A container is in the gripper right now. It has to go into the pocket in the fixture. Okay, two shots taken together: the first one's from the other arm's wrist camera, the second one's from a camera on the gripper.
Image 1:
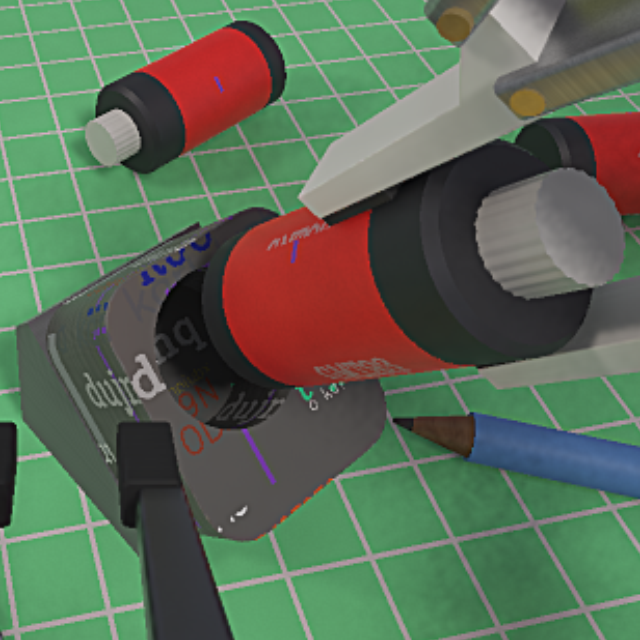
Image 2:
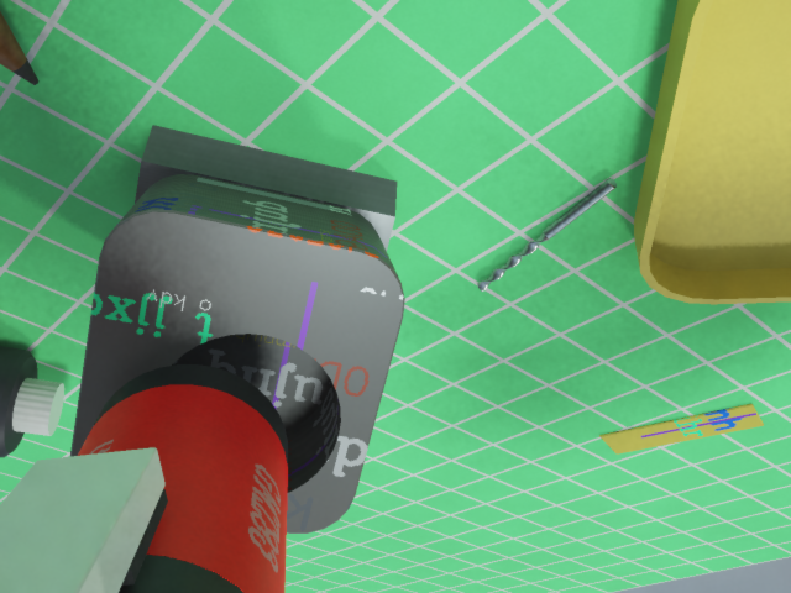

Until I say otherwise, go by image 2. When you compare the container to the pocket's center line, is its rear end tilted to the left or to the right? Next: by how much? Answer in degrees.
1.0° left
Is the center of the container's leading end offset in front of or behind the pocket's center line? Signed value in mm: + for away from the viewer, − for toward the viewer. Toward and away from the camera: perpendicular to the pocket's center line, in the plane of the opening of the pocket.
3.3
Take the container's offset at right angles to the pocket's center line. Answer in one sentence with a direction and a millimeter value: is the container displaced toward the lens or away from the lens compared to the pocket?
It is displaced 3.3 mm away from the lens.
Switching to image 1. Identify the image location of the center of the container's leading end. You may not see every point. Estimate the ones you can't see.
(267, 308)
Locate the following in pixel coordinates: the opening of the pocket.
(228, 345)
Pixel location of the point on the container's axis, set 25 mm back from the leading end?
(333, 291)
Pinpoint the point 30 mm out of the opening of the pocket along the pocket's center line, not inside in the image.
(301, 332)
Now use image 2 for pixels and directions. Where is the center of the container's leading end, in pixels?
(192, 447)
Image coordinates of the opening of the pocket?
(247, 421)
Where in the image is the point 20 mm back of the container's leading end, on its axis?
(178, 503)
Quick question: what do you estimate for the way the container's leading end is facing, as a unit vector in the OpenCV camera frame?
[-0.12, -0.32, 0.94]
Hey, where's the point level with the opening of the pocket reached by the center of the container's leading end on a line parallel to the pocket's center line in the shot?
(196, 429)
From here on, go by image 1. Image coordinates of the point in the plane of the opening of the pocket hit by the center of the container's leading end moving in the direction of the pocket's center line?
(250, 312)
